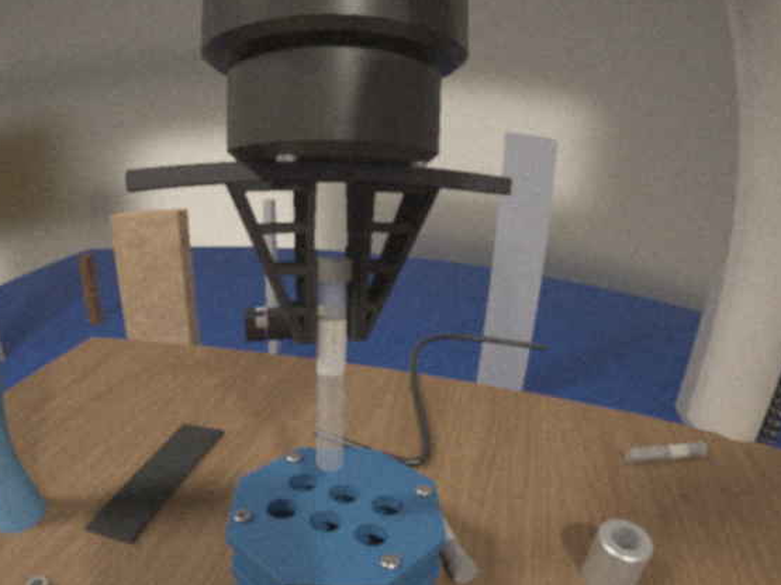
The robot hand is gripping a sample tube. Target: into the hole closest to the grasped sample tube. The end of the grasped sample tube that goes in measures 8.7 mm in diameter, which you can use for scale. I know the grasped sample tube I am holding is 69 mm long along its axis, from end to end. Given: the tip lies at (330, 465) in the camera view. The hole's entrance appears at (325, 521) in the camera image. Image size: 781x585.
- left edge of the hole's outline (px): (308, 521)
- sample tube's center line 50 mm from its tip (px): (331, 321)
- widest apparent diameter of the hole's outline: 33 px
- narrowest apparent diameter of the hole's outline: 22 px
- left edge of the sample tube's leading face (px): (318, 465)
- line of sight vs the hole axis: 49°
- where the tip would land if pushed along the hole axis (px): (330, 514)
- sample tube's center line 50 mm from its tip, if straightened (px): (330, 326)

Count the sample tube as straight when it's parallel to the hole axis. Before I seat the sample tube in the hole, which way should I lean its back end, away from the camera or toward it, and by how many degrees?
Toward the camera, by 5 degrees.

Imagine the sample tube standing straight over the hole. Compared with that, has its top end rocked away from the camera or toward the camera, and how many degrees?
Away from the camera, 5 degrees.

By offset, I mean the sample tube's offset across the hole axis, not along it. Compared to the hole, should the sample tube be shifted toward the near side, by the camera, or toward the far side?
Toward the near side, 3.7 mm.

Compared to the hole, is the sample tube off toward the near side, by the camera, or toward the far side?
Toward the far side, 3.7 mm.
